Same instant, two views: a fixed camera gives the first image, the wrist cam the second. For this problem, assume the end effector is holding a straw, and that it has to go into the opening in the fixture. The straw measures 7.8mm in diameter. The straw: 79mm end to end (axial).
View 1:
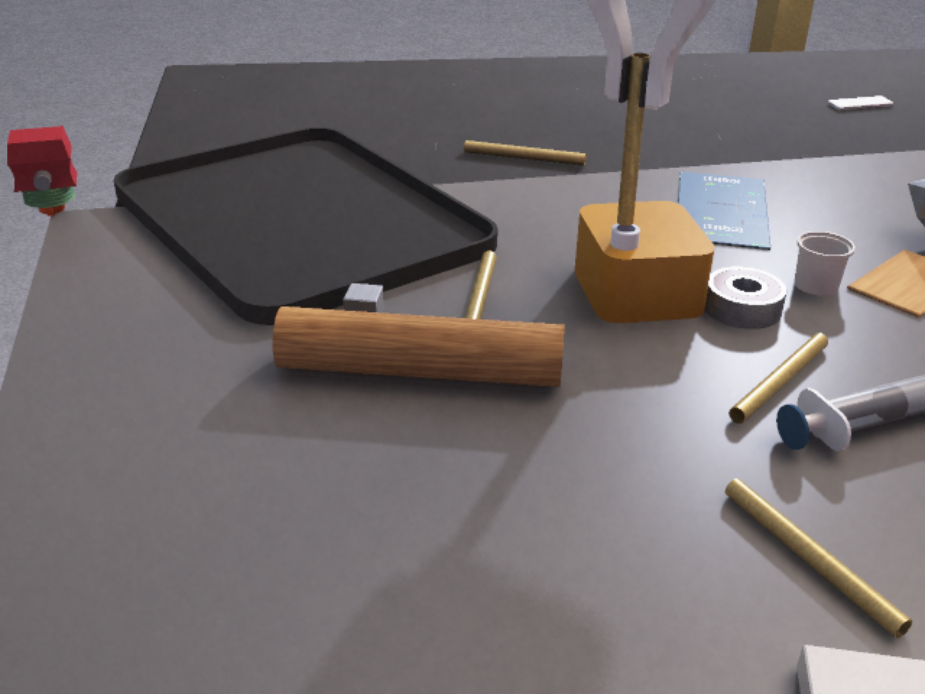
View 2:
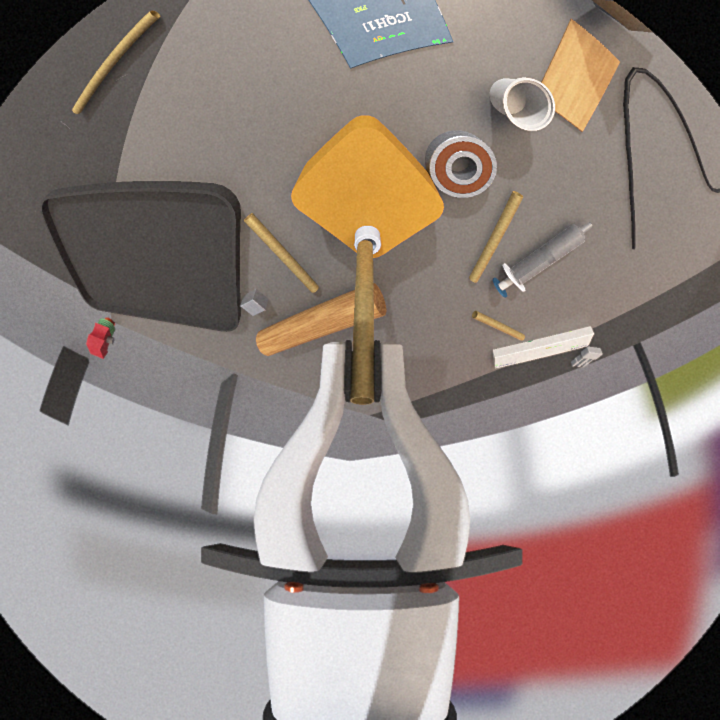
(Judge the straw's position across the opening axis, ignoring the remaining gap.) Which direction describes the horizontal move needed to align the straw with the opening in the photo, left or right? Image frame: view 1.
Right
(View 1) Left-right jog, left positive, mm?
-0.8 mm
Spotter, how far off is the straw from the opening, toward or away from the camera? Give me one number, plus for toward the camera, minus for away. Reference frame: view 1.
-1.5 mm
